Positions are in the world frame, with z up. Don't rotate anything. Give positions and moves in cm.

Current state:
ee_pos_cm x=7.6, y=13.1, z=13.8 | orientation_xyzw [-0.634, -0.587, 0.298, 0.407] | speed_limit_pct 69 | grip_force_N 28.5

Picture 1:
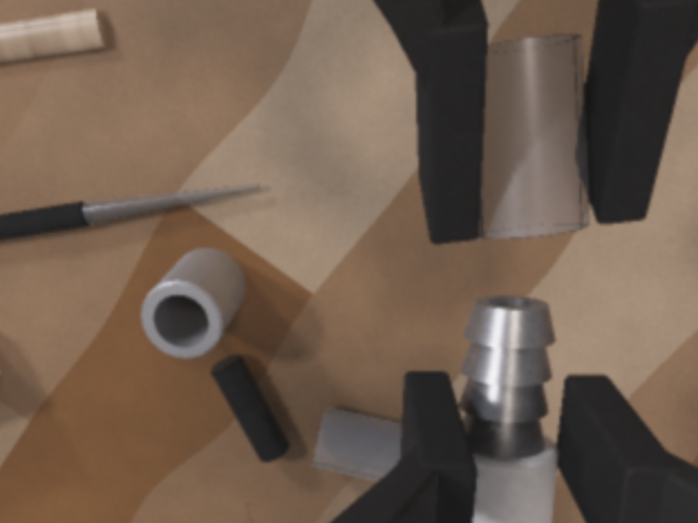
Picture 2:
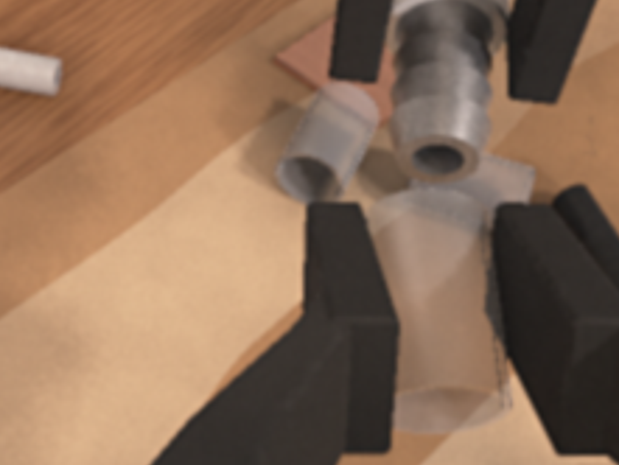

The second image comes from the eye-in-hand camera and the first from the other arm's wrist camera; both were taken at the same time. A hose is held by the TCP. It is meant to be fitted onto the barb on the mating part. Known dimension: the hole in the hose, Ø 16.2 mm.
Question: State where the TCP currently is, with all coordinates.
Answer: x=7.6, y=13.1, z=13.8
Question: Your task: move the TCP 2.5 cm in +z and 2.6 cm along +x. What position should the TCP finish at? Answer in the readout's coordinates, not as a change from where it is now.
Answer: x=10.2, y=13.1, z=16.3
